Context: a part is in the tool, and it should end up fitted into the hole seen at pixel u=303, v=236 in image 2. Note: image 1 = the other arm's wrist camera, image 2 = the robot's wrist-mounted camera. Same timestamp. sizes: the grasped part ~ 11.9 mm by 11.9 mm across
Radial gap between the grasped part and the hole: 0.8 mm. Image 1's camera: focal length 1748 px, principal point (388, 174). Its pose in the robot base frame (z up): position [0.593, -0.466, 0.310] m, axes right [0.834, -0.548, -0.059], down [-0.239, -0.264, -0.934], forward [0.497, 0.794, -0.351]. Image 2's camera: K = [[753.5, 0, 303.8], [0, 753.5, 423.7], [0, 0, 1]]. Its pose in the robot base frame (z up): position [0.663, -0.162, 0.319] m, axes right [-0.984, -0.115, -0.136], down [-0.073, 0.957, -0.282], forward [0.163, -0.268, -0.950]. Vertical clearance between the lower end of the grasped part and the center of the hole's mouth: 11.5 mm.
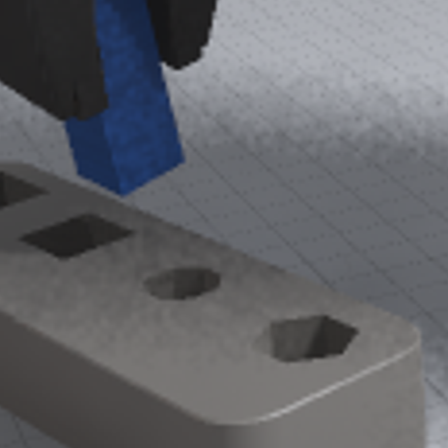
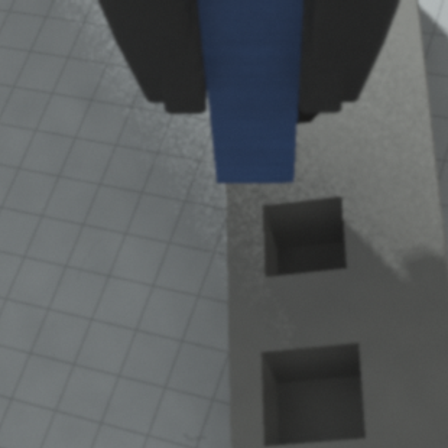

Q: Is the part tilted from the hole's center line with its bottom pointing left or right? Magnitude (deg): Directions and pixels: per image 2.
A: left, 11 degrees
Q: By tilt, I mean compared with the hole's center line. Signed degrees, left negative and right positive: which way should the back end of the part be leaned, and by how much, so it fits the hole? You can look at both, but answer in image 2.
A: -11°
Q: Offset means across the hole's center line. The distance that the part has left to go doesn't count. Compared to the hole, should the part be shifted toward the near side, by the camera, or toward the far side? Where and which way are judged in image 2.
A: Toward the near side, 9.9 mm.
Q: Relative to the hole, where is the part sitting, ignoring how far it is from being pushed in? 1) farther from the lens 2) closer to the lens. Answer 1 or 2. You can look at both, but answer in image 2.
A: 1
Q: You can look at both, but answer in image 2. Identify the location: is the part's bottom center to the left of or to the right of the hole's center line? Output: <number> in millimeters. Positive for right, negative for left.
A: -3.8
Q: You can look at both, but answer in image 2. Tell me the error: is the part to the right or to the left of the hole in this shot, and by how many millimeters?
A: To the left, 3.8 millimeters
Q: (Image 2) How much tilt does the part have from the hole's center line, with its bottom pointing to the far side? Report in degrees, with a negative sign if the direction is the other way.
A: 0
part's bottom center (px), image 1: (131, 168)
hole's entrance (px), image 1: (76, 235)
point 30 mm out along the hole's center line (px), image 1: (52, 49)
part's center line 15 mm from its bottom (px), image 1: (108, 81)
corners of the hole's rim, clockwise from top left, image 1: (16, 238), (89, 212), (137, 233), (63, 260)
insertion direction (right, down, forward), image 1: [0.06, 0.93, 0.35]
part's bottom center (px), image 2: (254, 151)
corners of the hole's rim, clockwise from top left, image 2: (262, 205), (341, 196), (346, 268), (264, 277)
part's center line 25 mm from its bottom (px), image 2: (251, 16)
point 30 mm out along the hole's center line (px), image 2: (271, 115)
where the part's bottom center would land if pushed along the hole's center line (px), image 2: (268, 193)
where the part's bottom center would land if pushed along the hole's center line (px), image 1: (139, 238)
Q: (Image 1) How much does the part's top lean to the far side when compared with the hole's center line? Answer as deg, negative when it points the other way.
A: -8
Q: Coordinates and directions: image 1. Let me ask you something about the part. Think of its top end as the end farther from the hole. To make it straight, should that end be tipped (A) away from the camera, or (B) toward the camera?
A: A
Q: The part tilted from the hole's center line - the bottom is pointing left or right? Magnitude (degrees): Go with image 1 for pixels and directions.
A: right, 7 degrees
